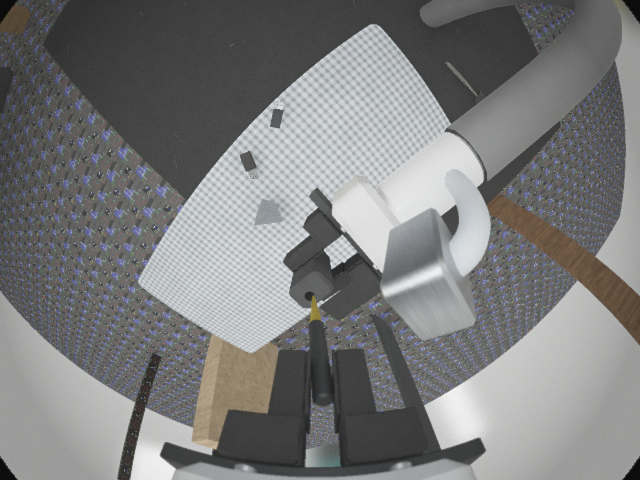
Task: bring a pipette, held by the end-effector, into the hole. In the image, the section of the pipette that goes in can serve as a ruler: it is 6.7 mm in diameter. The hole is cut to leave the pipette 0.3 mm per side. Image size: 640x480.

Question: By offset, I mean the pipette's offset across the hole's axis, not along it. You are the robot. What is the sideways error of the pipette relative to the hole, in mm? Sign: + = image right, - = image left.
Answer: +2.3 mm
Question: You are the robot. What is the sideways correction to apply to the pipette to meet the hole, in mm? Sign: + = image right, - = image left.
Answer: -2.3 mm
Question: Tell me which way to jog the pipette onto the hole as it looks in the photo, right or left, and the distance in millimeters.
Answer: Left, 2.3 millimeters
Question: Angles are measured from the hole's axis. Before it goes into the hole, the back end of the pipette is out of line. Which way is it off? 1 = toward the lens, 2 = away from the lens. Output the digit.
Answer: 1
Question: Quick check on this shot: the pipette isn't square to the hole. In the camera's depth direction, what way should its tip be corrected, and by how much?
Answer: Toward the camera, 3°
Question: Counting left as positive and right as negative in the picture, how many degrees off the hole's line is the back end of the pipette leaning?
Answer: -3°
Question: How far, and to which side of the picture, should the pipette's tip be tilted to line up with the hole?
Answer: 3° to the right
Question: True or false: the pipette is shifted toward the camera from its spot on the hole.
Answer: True
